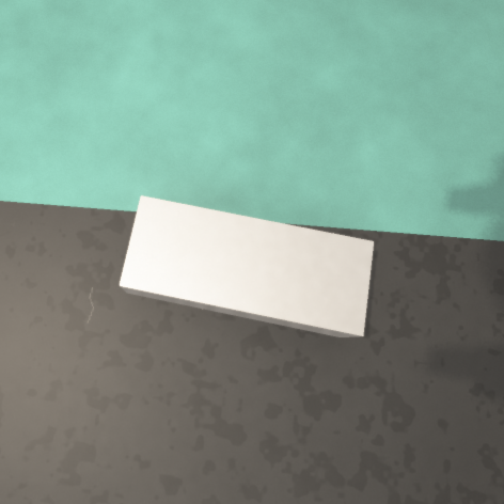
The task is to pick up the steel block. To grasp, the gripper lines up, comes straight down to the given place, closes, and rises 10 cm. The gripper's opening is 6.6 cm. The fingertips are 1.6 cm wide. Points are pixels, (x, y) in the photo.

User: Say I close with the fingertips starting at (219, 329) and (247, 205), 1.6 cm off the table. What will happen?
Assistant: It's held firmly, and lifts cleanly.
